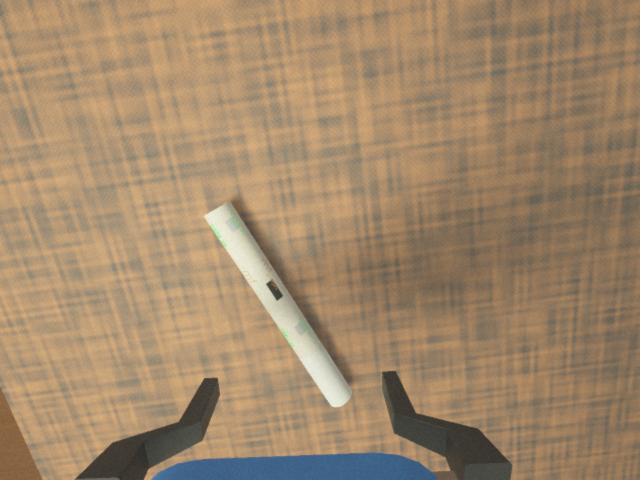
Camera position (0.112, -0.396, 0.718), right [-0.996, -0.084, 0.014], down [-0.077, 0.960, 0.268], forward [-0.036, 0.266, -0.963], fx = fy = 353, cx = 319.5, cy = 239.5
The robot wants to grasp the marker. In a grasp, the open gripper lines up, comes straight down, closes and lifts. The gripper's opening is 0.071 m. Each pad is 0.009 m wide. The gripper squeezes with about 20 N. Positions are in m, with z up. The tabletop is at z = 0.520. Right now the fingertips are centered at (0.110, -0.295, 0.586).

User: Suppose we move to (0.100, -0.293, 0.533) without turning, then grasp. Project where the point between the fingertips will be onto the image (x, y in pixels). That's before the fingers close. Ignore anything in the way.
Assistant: (321, 326)

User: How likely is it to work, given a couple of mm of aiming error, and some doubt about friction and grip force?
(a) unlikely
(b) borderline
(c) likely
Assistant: a

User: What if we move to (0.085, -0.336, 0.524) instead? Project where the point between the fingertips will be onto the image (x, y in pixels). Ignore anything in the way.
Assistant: (353, 254)

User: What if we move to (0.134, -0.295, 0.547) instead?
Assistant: (260, 333)
